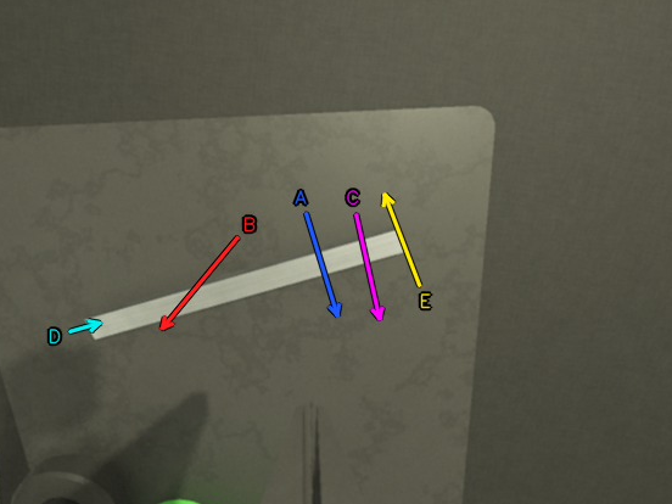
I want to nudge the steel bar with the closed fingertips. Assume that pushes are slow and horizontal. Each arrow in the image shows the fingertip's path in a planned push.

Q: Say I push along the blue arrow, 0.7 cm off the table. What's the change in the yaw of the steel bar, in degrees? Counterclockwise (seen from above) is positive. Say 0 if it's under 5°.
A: -26
